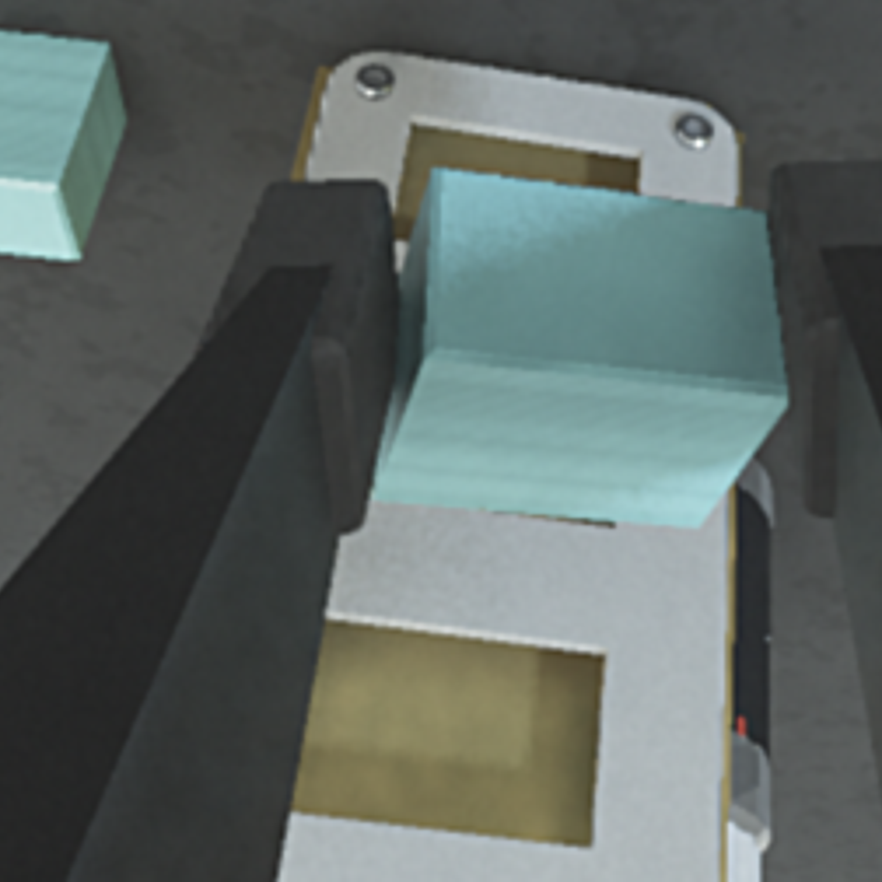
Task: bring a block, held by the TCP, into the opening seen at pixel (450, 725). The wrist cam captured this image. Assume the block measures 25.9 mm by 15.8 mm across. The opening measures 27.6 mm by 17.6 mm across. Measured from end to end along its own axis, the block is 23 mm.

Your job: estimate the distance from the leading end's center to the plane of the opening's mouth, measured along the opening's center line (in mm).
32.2 mm

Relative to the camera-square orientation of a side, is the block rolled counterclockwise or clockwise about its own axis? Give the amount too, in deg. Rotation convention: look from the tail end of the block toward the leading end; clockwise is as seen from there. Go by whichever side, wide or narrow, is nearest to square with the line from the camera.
counterclockwise, 24°

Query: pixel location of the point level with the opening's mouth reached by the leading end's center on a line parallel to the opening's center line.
x=494, y=574

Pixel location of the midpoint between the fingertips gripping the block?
x=583, y=255

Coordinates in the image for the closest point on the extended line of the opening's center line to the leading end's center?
x=486, y=595

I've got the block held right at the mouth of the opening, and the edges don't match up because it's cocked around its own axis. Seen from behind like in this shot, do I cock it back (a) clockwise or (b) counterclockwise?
a

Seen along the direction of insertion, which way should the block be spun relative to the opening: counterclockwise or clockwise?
It should be spun clockwise.

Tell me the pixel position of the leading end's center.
x=536, y=425

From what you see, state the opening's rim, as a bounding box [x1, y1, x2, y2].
[277, 609, 608, 849]

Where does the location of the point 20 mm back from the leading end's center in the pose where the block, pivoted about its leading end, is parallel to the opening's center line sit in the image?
x=572, y=299

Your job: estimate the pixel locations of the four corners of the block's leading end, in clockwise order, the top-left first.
x=390, y=330, x=676, y=361, x=688, y=523, x=379, y=497

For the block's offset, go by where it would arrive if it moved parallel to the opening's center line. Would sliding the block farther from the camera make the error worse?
Yes

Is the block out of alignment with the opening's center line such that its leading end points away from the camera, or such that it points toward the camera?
toward

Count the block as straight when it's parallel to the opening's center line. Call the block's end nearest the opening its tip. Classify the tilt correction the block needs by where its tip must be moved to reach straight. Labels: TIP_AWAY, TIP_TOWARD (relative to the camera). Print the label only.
TIP_AWAY

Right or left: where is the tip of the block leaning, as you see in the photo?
left

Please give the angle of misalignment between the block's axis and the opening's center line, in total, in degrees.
6°
